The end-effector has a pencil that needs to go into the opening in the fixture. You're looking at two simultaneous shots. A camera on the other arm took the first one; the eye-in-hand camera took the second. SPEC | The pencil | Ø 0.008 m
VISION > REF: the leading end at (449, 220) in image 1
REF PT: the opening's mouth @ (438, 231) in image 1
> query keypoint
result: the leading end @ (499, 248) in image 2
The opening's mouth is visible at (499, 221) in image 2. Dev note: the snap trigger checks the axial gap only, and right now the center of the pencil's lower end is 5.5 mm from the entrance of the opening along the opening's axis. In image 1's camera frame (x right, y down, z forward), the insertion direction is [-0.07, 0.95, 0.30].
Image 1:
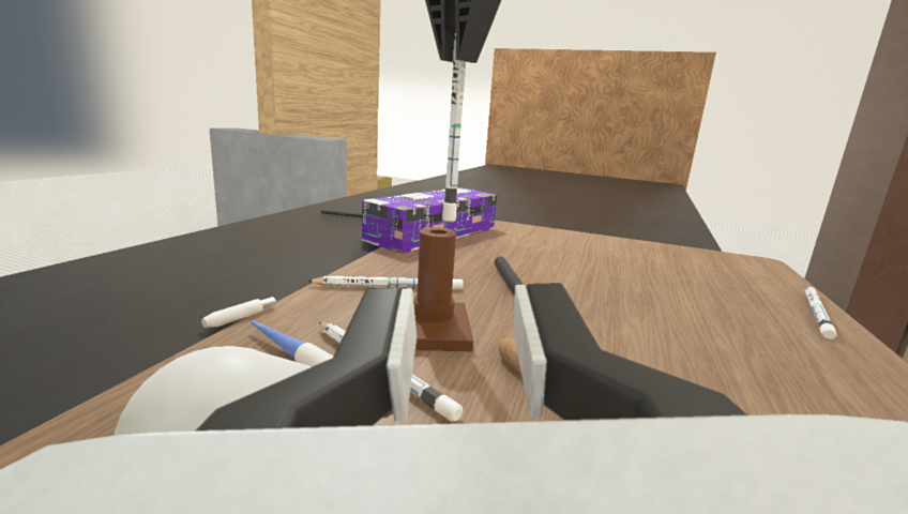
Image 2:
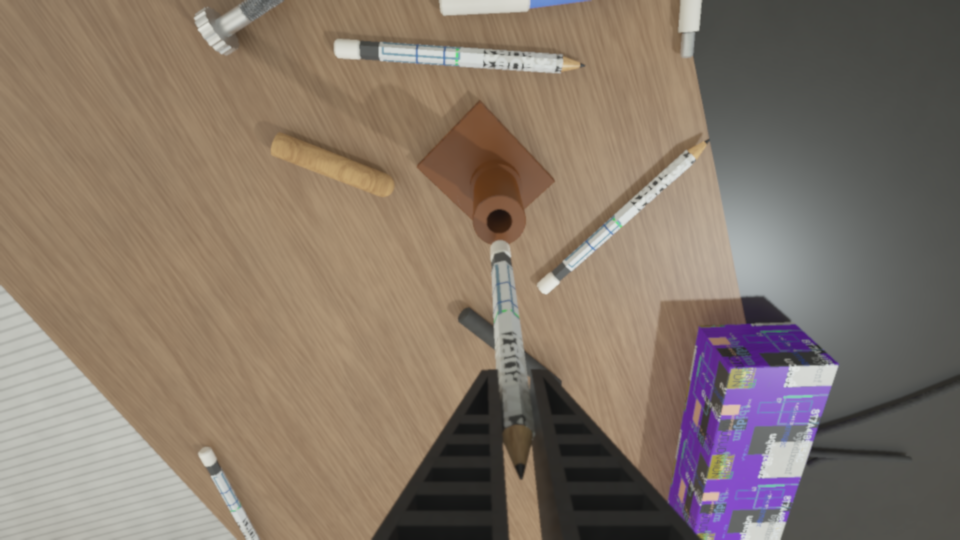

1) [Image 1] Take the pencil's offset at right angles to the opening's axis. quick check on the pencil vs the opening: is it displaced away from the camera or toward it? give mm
away from the camera, 7.5 mm
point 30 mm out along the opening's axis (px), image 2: (502, 250)
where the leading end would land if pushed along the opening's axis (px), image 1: (448, 229)
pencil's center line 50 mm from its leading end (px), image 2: (505, 310)
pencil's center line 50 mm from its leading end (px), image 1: (454, 137)
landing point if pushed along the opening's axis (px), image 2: (499, 243)
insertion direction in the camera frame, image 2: [0.00, -0.43, 0.90]
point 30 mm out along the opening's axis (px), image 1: (441, 182)

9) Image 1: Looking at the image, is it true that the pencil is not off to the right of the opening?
No

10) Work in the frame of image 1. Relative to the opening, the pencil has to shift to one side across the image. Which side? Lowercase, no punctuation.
left
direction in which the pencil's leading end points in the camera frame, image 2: [0.00, -0.43, 0.90]
